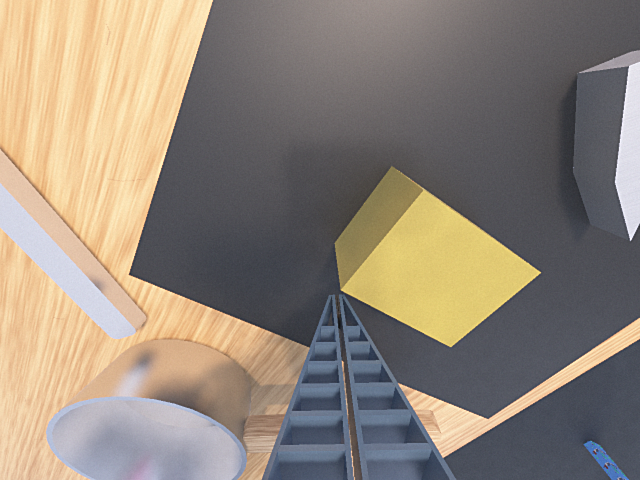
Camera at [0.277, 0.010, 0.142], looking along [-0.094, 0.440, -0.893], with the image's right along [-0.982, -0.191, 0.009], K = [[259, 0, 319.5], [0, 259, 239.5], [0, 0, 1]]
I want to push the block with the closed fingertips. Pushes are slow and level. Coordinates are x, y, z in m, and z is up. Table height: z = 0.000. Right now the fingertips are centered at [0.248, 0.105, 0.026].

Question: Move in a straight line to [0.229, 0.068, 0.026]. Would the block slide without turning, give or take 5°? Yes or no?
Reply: No
